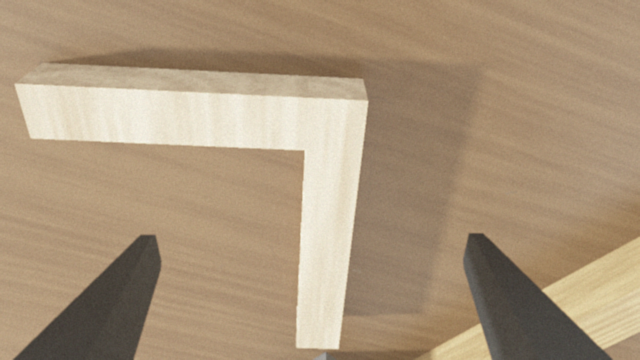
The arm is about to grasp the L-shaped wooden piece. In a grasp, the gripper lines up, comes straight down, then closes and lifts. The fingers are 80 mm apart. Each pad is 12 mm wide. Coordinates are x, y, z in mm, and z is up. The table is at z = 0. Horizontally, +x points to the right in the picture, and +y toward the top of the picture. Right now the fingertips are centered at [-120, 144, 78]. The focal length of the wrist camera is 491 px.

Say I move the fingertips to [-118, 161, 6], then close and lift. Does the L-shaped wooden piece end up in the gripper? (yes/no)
no

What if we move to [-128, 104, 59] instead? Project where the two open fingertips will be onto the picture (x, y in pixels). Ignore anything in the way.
[170, 300] and [408, 298]

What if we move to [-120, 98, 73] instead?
[188, 346] and [438, 345]
